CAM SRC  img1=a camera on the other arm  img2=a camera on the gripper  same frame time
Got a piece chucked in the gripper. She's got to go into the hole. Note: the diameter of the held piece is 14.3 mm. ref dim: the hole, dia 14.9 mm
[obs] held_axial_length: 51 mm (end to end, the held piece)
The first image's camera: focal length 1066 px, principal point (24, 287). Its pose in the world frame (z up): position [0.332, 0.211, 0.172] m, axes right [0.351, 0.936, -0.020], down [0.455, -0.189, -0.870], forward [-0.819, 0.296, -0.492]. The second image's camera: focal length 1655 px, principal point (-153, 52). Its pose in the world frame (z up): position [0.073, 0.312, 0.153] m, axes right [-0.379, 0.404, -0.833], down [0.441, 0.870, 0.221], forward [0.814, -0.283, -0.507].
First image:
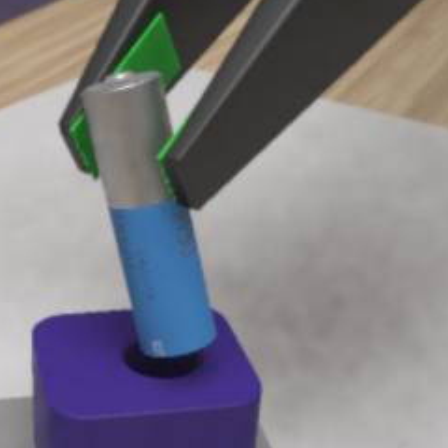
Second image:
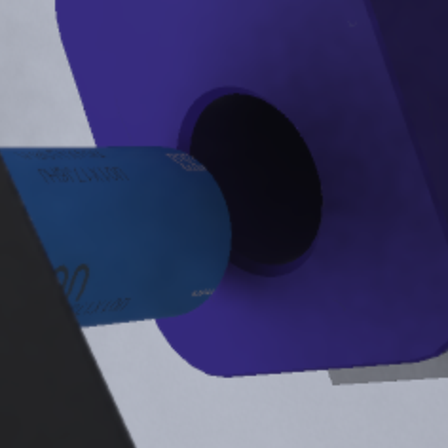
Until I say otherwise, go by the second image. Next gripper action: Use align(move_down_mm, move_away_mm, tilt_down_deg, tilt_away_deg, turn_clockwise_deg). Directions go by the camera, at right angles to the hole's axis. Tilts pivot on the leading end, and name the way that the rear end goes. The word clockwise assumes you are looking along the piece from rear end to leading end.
align(-1.4, -5.3, 10, 15, 0)
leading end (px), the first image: (178, 342)
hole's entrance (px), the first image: (161, 355)
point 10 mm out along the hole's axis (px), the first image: (163, 310)
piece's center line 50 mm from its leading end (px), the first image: (120, 81)
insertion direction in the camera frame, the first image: [0.02, 0.87, 0.49]
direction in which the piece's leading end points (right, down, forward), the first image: [0.25, 0.93, 0.28]
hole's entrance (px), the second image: (246, 181)
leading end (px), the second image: (162, 231)
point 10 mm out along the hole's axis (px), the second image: (158, 214)
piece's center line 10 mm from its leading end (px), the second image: (85, 236)
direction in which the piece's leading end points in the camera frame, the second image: [0.74, 0.03, 0.67]
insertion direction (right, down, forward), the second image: [0.83, -0.22, 0.51]
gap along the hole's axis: 6.0 mm
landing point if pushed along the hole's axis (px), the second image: (213, 212)
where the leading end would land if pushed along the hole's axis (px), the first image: (177, 368)
